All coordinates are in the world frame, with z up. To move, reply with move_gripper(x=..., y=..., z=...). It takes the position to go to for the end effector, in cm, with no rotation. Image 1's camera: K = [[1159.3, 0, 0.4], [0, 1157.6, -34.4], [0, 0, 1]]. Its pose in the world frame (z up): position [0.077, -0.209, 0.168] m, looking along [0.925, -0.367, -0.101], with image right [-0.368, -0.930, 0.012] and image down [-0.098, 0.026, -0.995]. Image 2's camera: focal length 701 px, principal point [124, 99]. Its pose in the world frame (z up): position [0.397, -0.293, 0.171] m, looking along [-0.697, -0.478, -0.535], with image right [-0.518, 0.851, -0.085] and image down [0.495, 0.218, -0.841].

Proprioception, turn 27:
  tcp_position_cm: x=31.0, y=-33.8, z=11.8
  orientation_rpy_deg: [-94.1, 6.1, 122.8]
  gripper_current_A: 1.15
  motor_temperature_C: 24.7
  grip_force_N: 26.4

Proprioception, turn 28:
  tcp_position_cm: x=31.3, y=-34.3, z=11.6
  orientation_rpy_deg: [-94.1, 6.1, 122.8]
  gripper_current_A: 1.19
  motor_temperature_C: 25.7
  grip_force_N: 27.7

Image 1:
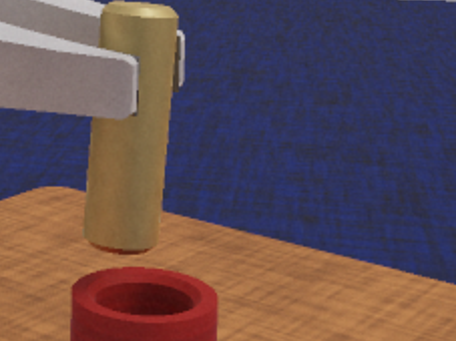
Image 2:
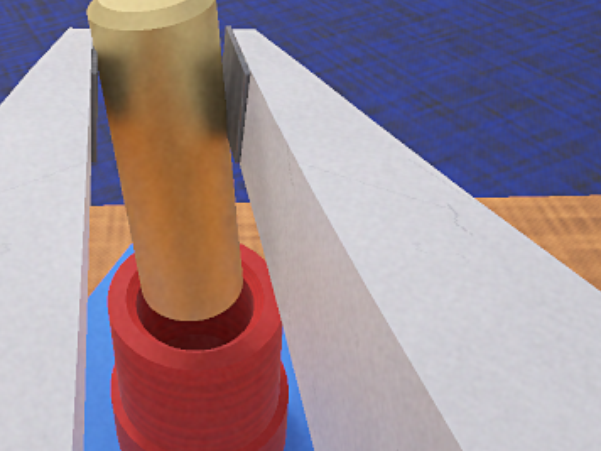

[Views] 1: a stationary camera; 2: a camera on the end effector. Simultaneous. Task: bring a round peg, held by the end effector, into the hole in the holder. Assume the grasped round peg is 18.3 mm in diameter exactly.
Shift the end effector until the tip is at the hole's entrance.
move_gripper(x=30.6, y=-34.6, z=10.6)

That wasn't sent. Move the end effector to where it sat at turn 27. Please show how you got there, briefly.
Now at x=31.3, y=-34.3, z=11.6
Move by x=-0.3, y=0.5, z=0.2
x: 31.3 - 0.3 = 31.0
y: -34.3 + 0.5 = -33.8
z: 11.6 + 0.2 = 11.8
So: move_gripper(x=31.0, y=-33.8, z=11.8)
